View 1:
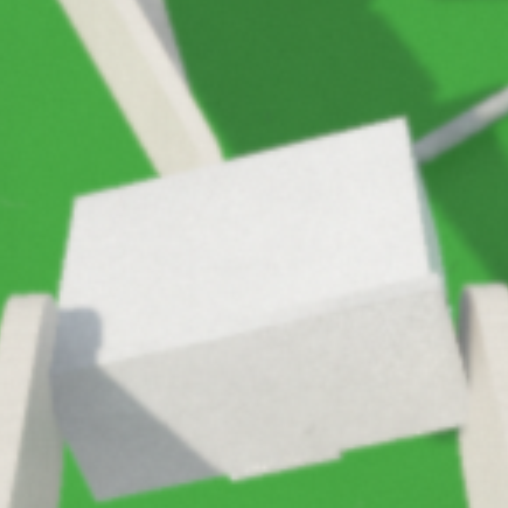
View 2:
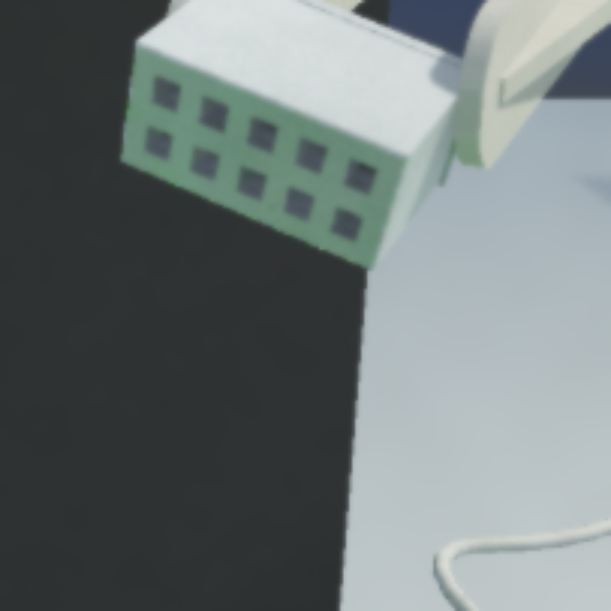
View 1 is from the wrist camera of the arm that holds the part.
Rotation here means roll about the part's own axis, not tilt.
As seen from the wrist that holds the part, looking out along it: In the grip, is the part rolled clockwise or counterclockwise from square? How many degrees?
Counterclockwise, 15 deg

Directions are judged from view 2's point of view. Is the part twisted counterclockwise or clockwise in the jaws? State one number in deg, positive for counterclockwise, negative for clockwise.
-15

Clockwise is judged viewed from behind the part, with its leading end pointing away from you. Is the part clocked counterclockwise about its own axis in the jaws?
Yes
